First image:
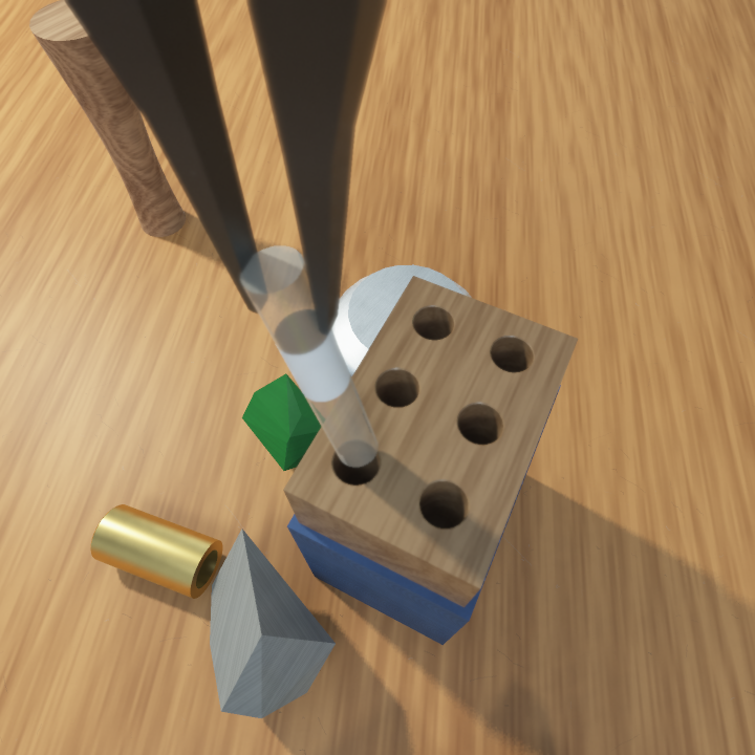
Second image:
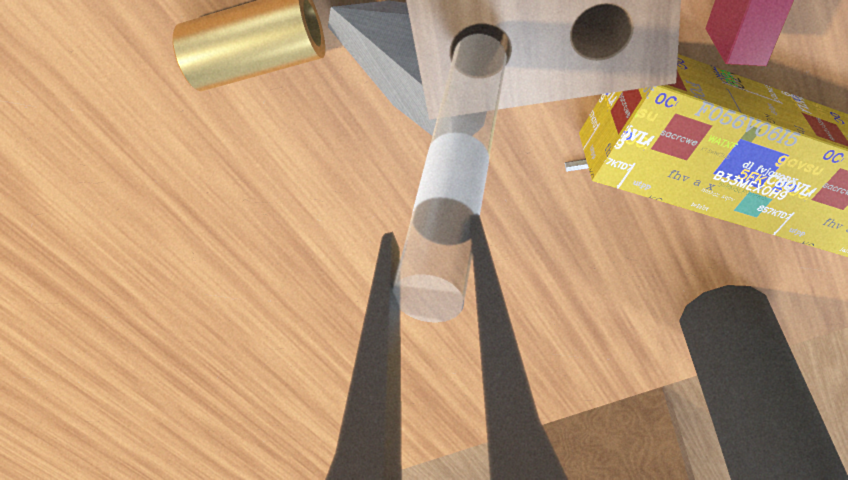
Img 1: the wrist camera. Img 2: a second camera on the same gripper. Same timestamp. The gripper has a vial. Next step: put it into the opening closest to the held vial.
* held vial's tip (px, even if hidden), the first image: (358, 449)
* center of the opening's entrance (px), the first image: (356, 462)
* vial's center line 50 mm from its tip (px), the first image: (315, 360)
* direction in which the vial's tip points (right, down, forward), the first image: [0.18, 0.55, 0.82]
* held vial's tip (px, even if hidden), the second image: (480, 55)
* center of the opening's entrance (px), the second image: (480, 51)
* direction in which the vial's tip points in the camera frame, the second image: [0.17, -0.71, 0.69]
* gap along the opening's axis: 6 mm
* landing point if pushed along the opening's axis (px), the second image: (479, 43)
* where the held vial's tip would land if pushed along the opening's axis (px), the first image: (359, 456)
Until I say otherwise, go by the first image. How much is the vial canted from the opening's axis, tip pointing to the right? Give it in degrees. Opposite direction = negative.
+10
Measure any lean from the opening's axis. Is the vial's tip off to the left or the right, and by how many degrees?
The right, 10°
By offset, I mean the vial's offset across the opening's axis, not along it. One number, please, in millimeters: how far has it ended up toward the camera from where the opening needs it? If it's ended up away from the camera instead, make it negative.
-2 mm
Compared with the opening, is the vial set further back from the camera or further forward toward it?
Further back
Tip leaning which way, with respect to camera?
Toward the camera.
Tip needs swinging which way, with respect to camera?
Away from the camera.
